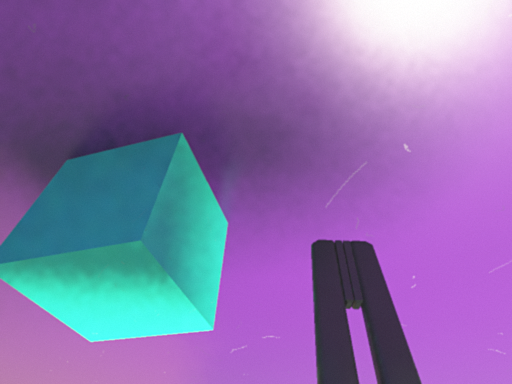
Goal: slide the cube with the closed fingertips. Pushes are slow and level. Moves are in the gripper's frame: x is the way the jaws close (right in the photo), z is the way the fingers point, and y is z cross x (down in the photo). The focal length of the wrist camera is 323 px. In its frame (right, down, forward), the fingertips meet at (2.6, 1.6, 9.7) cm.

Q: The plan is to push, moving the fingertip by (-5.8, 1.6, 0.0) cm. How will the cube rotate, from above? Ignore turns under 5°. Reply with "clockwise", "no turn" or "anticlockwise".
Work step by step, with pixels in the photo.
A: The push goes from (340, 243) to (158, 268).
In the photo, it goes mostly left.
The center of mass is at (135, 239). Projected to the push's height, it's at (121, 274).
The push's line passes through the center of mass.
Pushing left, through the center of mass, slides it with almost no turn.
Answer: no turn

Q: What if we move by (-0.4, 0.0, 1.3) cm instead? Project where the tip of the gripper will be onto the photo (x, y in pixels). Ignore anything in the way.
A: (322, 212)

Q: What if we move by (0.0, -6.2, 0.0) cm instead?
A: (405, 15)

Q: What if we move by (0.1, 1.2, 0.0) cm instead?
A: (338, 266)

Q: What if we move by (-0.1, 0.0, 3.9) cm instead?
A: (321, 164)

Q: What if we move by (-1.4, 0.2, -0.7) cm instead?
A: (296, 265)

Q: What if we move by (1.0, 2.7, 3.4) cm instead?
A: (340, 221)

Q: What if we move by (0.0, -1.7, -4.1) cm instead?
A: (396, 373)
